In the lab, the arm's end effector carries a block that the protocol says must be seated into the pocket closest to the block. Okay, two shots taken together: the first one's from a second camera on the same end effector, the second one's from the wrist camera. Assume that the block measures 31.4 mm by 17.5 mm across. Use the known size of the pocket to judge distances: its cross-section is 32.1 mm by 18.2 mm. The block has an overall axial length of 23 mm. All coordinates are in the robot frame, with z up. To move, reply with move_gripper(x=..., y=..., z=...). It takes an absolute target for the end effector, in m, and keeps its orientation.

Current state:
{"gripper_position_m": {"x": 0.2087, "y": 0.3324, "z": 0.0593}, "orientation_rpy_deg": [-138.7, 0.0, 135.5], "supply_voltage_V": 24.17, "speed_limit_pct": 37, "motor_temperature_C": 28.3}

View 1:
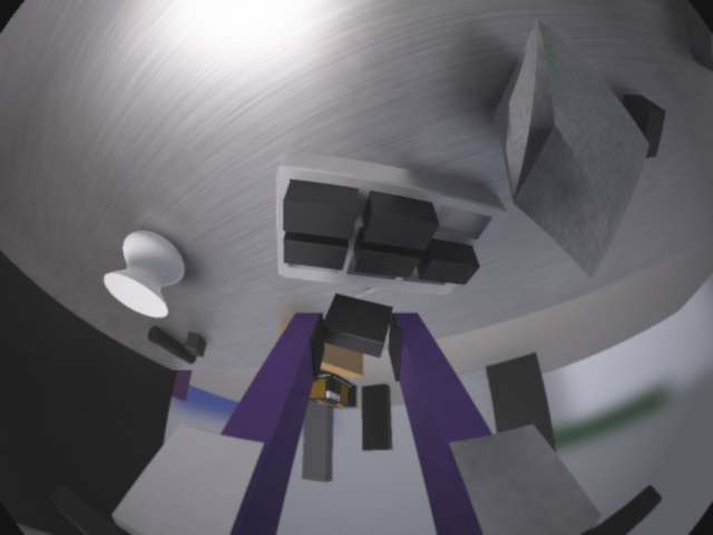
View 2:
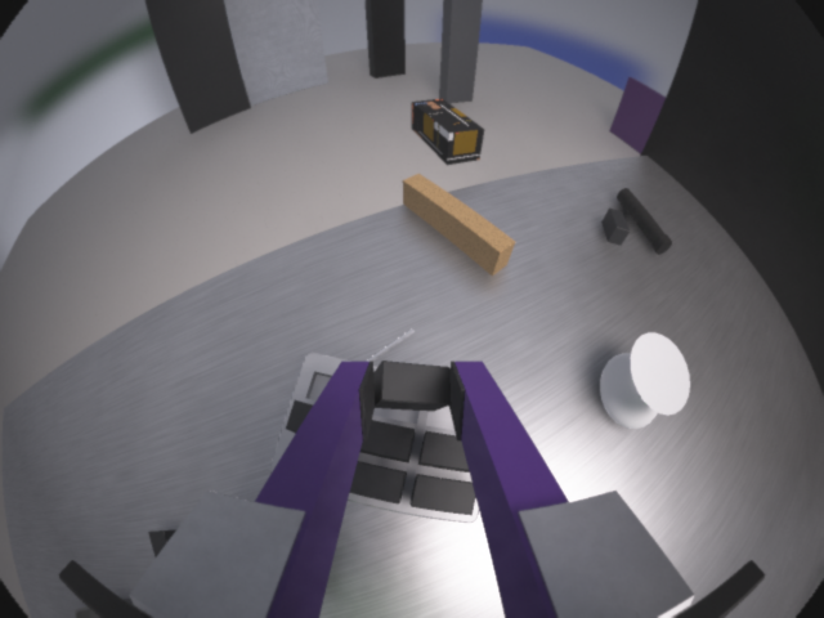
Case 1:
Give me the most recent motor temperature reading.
28.3 C

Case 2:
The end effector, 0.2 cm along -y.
move_gripper(x=0.2087, y=0.3304, z=0.0593)
